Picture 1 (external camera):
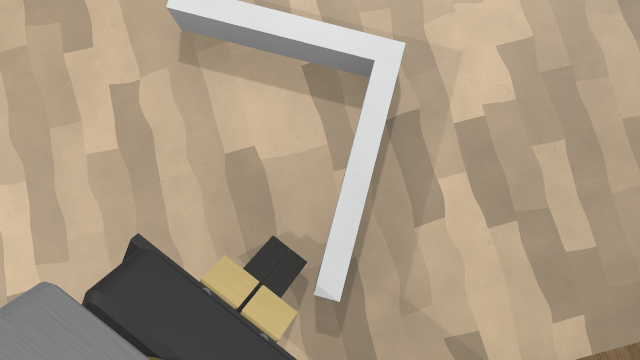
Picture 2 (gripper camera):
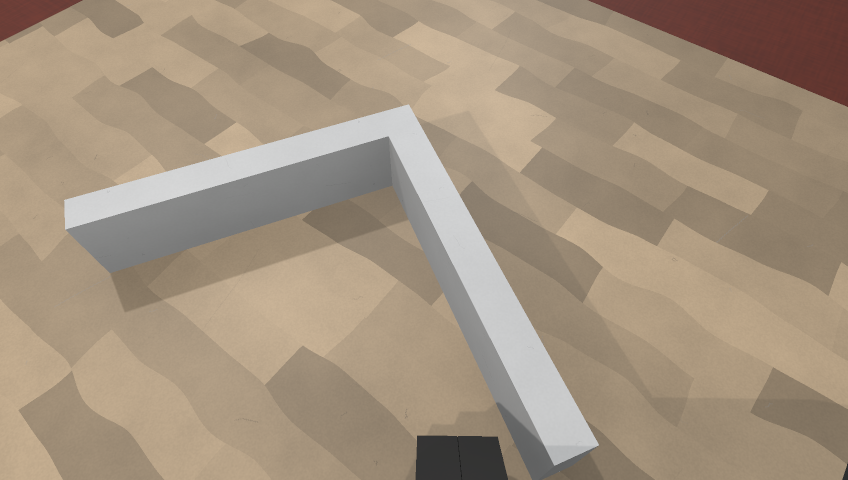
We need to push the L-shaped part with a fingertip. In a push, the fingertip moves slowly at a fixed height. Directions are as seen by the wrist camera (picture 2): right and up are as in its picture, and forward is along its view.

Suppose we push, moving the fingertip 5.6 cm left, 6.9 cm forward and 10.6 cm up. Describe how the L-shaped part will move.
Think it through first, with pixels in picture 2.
The push goes from (456, 457) to (321, 156).
In picture 2, it goes mostly up.
The center of mass is at (359, 232). Projected to the push's height, it's at (360, 240).
The push's line passes through the center of mass.
Pushing up, through the center of mass, slides it with almost no turn.
Answer: It slides along with almost no turn.
